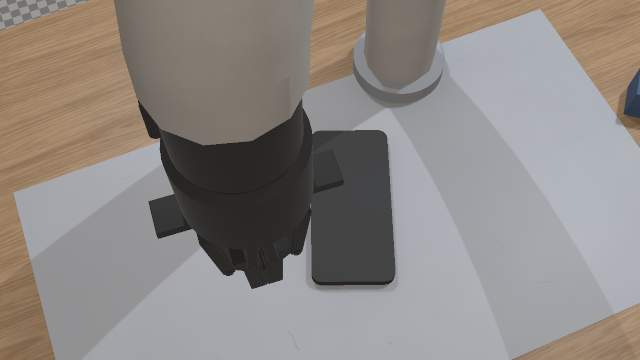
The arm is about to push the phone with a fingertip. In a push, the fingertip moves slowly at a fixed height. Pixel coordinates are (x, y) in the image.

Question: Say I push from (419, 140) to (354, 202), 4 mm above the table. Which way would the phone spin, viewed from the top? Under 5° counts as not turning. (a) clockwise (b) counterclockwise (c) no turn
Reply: b
